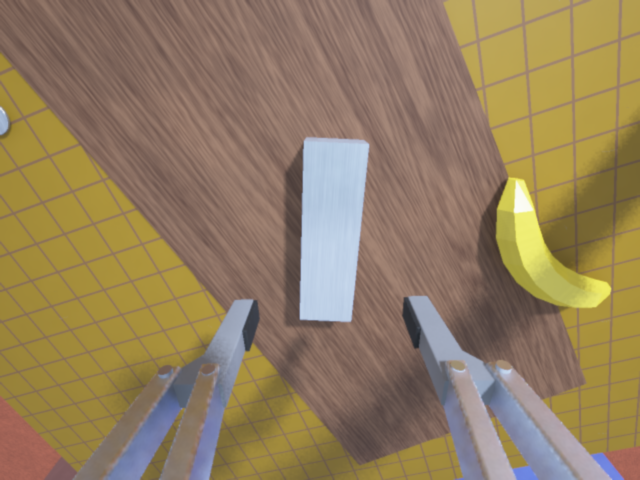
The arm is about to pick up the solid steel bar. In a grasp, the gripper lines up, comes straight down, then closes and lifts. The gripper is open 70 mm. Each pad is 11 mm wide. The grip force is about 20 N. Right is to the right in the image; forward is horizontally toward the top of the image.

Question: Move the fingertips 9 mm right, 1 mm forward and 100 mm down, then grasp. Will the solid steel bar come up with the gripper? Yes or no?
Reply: Yes
